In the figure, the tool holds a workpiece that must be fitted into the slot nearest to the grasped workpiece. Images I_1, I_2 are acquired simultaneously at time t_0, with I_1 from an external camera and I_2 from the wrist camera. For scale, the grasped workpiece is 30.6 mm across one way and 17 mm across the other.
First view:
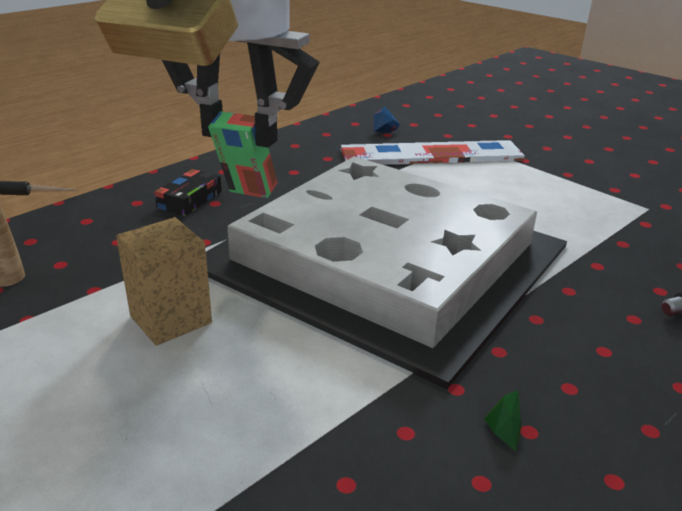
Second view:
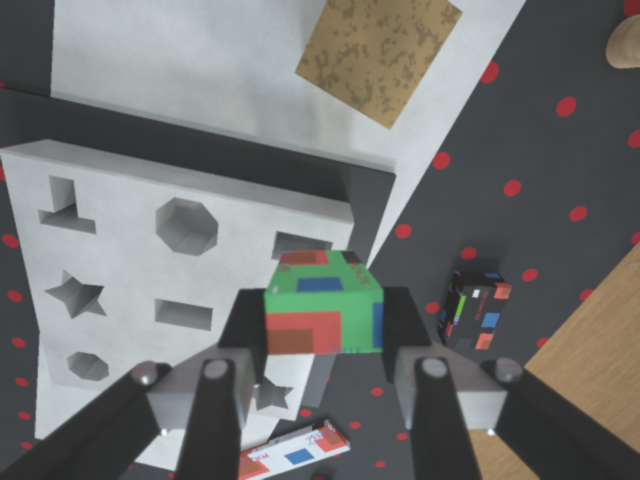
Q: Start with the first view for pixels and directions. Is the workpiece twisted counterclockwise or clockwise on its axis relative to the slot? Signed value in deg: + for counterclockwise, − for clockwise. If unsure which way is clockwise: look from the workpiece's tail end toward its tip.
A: 14
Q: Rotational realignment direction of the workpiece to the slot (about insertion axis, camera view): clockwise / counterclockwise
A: clockwise
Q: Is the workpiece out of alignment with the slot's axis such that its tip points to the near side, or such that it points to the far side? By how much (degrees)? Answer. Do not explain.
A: Far side, 15°
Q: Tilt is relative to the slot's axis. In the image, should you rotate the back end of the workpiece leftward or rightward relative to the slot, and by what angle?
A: Rightward, 10°
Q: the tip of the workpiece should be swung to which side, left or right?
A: left
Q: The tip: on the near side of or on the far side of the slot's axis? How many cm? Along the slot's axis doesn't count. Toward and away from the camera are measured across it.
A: Near side, 0.2 cm
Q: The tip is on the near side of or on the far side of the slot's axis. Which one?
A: Near side
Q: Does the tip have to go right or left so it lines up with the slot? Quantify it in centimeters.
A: Right, 1.2 cm
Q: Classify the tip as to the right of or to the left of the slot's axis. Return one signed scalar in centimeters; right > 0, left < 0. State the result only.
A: -1.2
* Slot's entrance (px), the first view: (271, 222)
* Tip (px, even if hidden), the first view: (253, 187)
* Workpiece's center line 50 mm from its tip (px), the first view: (237, 132)
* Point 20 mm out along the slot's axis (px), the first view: (270, 199)
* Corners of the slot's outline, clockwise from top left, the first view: (247, 221), (263, 212), (295, 224), (279, 233)
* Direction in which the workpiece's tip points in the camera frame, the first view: [0.13, 0.67, 0.73]
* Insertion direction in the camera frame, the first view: [-0.03, 0.85, 0.52]
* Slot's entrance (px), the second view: (301, 250)
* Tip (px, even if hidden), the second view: (318, 269)
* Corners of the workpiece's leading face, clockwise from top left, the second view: (284, 252), (351, 250), (351, 285), (286, 287)
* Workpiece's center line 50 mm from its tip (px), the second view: (323, 310)
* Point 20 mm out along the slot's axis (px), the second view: (299, 270)
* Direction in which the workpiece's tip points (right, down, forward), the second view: [-0.02, -0.13, 0.99]
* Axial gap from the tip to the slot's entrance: 3.1 cm
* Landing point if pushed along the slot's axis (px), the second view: (318, 238)
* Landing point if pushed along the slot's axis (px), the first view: (255, 224)
